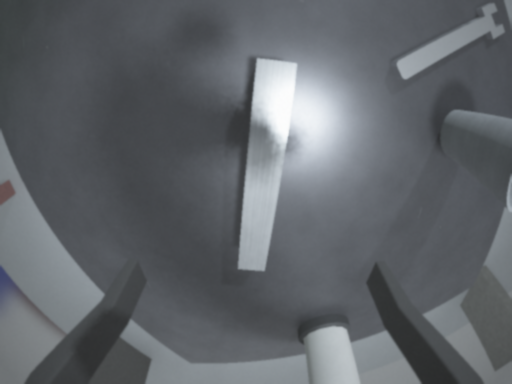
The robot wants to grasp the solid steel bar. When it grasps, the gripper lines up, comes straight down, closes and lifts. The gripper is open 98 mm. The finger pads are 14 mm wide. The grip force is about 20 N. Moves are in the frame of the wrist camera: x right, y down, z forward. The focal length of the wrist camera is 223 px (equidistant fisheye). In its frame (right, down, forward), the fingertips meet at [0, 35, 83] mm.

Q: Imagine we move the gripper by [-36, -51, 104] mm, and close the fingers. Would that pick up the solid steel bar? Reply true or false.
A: false

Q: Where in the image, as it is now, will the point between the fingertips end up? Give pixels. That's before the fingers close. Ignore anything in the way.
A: [213, 172]
